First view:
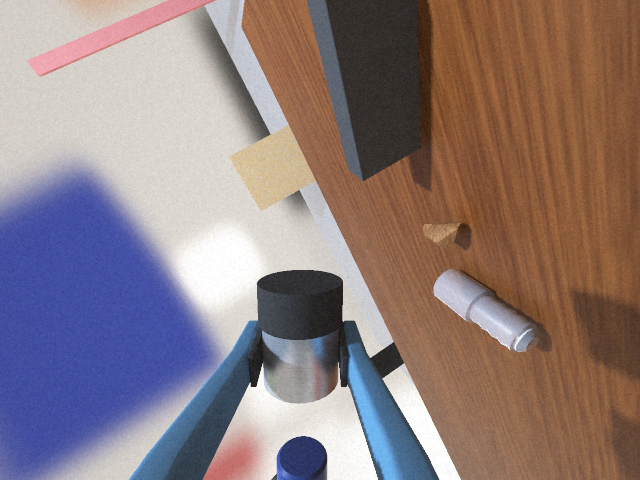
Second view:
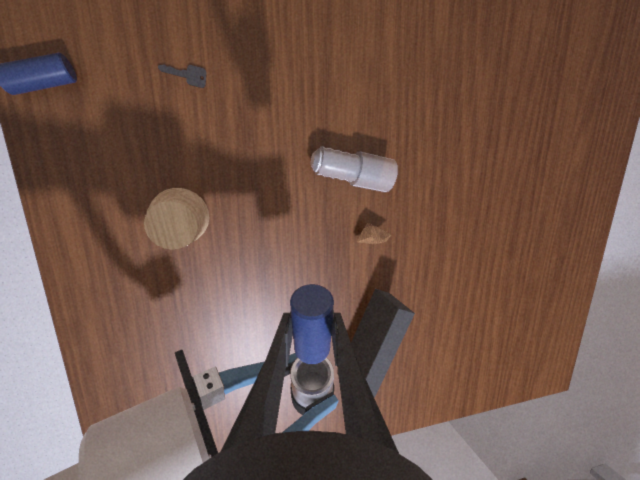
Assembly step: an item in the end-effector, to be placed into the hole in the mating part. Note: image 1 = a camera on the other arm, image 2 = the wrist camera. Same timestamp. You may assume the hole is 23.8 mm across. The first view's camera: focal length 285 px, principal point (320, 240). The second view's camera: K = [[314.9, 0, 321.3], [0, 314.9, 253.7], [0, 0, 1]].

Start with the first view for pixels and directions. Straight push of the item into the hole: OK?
Yes. It's lined up and straight, so guide it straight in.
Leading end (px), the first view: (302, 454)
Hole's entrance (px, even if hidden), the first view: (301, 377)
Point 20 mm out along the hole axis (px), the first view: (301, 418)
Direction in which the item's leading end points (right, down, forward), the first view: [0.00, -0.99, -0.15]
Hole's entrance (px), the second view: (312, 372)
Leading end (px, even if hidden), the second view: (312, 347)
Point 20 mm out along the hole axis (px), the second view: (312, 360)
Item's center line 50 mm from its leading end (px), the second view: (312, 303)
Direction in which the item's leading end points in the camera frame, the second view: [-0.02, 0.69, 0.72]
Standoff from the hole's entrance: 38.9 mm
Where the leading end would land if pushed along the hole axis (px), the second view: (312, 372)
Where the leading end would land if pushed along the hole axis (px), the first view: (301, 377)
